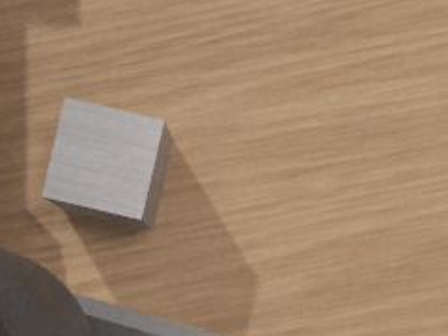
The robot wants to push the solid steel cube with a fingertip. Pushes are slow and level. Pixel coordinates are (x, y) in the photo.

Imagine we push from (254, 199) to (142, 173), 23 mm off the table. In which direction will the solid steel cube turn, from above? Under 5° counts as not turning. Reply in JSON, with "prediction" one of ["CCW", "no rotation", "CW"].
{"prediction": "no rotation"}
